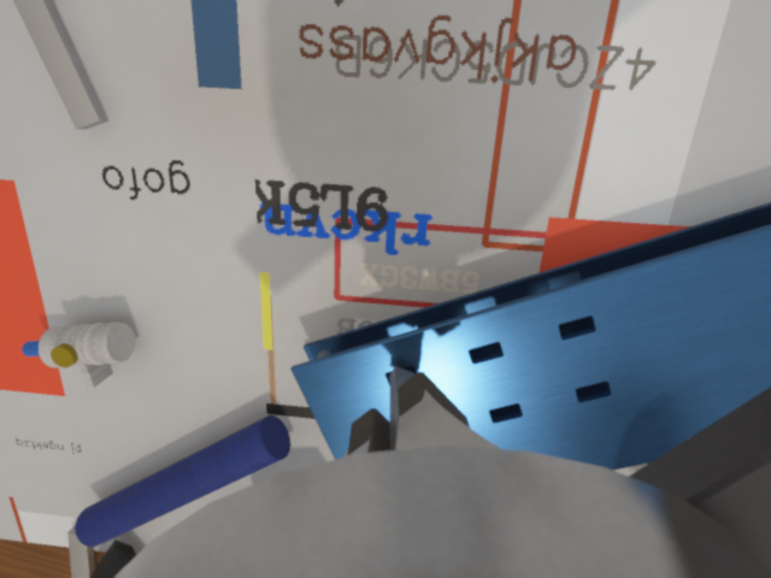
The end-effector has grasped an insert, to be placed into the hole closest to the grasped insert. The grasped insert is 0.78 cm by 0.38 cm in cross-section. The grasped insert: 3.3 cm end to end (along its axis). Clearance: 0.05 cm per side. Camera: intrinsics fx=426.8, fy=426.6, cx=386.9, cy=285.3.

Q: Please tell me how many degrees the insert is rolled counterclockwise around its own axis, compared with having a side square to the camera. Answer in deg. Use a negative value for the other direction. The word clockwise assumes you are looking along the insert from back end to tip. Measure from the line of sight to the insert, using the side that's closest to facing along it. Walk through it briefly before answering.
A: Across its tip, its midline runs from (391, 371) to (417, 381)
Square to the camera, that would run from (390, 377) to (419, 375)
So it's rolled about 28° clockwise
So: -28

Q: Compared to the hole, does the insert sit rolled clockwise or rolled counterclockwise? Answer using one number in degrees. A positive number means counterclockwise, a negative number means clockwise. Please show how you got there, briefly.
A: Across its tip, its midline runs from (391, 371) to (417, 381)
Matched to the hole, that would run from (391, 380) to (418, 372)
So it's rolled about 43° clockwise
So: -43

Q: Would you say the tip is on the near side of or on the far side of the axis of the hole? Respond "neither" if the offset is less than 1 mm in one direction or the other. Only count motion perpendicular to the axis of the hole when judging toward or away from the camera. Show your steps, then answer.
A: Tip at (404, 376), hole at (401, 376)
Gap along the axis ≈ 2.5 mm
Pushed straight in, it lands at (405, 371)
Its miss has a component of 4.9 px to the near side
Scale that way ≈ 3.1 px/mm
Offset = 4.9 / 3.1 = 1.6 mm
So: near side

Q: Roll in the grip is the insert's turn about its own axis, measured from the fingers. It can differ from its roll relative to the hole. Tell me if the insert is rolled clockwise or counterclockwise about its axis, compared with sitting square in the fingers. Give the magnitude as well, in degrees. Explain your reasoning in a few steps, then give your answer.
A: Across its tip, its midline runs from (391, 371) to (417, 381)
Square in the fingers, that would run from (395, 366) to (414, 386)
So it's rolled about 26° counterclockwise
So: counterclockwise, 26 degrees
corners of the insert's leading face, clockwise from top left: (394, 365), (420, 375), (415, 387), (389, 377)
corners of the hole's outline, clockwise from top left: (384, 373), (414, 364), (419, 379), (390, 387)
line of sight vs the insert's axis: 29 degrees
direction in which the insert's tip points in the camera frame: [0.00, -0.29, 0.96]
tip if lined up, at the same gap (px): (401, 381)
